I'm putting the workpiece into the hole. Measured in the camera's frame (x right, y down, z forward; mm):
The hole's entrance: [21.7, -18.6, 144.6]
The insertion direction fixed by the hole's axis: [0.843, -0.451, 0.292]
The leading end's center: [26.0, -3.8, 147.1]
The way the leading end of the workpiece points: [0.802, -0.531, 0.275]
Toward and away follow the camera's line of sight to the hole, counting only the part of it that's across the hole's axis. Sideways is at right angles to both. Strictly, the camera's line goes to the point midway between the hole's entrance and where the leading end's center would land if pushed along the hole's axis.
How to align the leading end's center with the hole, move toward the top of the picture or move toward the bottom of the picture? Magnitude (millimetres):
Up, 15.1 mm

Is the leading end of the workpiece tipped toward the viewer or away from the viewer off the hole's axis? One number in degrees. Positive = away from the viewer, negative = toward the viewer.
-1

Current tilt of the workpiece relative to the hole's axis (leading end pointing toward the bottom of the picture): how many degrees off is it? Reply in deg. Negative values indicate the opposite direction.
-5
